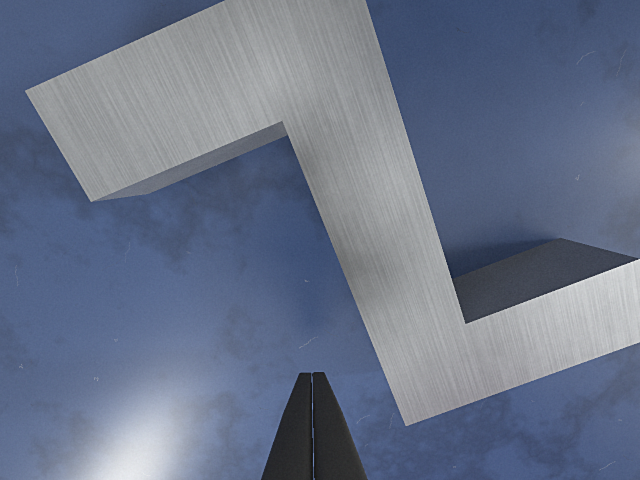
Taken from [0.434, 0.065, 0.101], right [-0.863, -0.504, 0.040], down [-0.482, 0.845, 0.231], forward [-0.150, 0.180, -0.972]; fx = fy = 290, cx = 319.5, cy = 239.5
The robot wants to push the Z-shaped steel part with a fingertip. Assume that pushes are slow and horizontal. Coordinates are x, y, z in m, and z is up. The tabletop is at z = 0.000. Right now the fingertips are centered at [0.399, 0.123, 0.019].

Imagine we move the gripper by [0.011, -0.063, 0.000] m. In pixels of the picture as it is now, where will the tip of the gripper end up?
[390, 200]

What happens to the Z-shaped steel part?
It slides, and turns counterclockwise by about 10° (seen from above).

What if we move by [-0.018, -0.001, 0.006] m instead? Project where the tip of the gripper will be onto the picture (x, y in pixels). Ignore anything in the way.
[362, 418]
